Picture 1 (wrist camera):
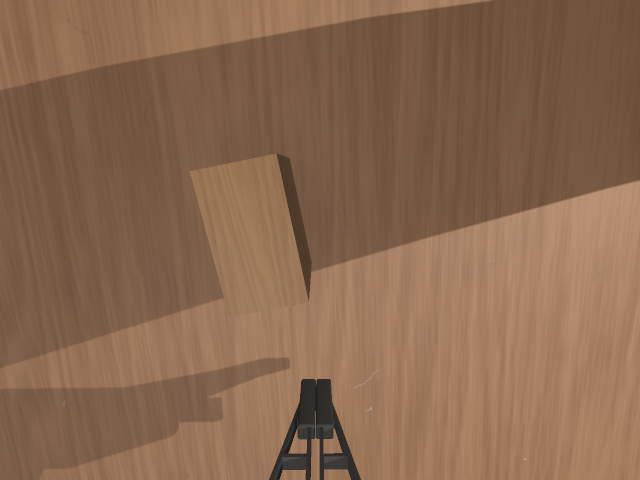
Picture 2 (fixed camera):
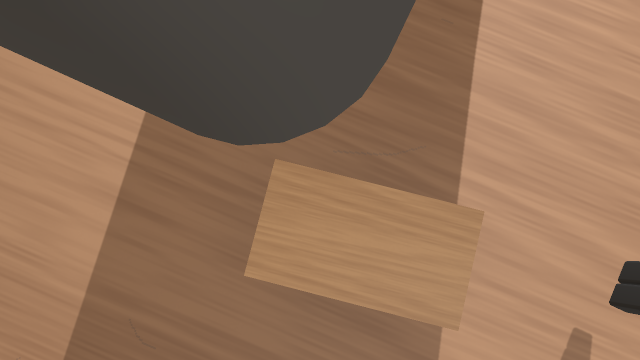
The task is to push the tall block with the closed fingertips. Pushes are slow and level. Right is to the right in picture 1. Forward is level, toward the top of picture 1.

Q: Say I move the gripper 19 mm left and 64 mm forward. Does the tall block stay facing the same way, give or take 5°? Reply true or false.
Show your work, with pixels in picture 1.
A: The push goes from (316, 384) to (277, 269).
In picture 1, it goes mostly up.
The center of mass is at (263, 226).
The push's line passes through the center of mass.
Pushing up, through the center of mass, slides it with almost no turn.
Answer: true

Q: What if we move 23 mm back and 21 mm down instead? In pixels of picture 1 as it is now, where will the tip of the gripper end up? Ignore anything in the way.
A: (316, 397)
